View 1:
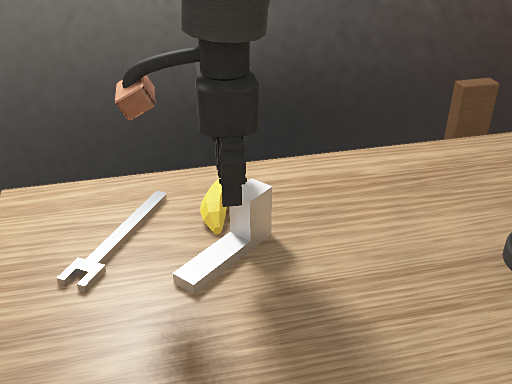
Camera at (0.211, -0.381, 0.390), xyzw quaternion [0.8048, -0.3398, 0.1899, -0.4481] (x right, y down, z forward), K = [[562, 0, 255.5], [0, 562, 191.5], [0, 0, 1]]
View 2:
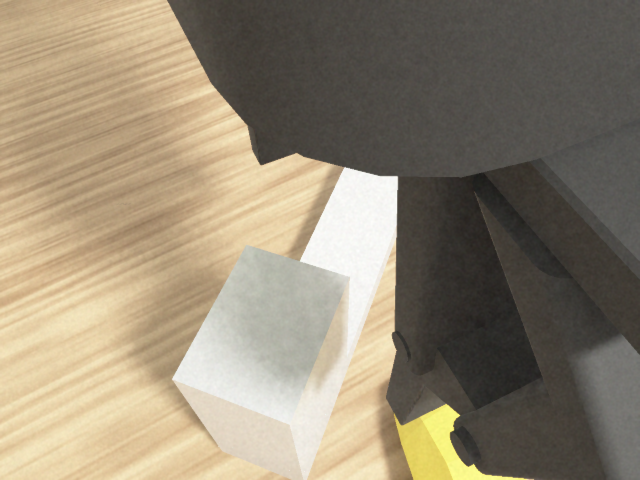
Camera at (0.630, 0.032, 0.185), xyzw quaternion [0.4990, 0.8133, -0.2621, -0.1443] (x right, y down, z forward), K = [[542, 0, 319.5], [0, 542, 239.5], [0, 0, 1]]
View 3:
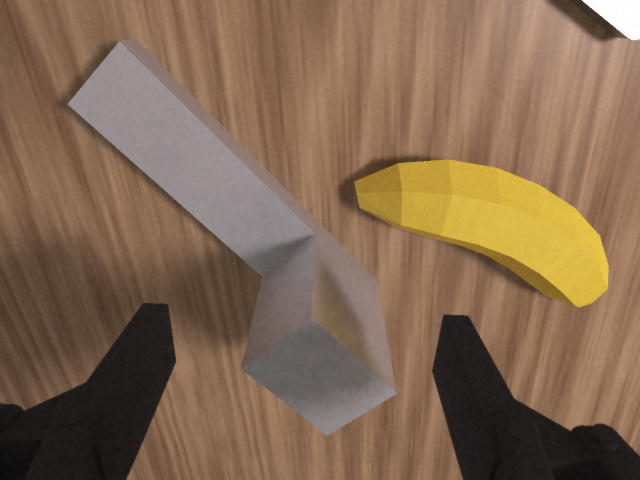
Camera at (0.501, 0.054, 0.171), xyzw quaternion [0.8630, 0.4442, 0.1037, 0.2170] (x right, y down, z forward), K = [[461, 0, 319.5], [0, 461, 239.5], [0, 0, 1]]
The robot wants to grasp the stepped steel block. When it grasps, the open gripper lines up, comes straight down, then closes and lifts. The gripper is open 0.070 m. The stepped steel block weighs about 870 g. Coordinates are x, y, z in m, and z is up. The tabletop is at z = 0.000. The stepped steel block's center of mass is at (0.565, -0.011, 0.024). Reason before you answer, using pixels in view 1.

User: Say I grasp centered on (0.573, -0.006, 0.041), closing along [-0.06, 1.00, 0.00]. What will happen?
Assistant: Open fingertips: (218, 200) and (265, 223)
Their height above the table: 0.041 m
Way in: clear.
The fingers overlap it by 0.024 m from their tips.
Width at the pads: 0.030 m
Once gripped, the pads press on it head-on.
Weight: about 870 g
Center of mass: (239, 228), 0.007 m horizontally from the middle of where it's gripped
The pads can hold that.
Answer: It's held firmly, and lifts cleanly.
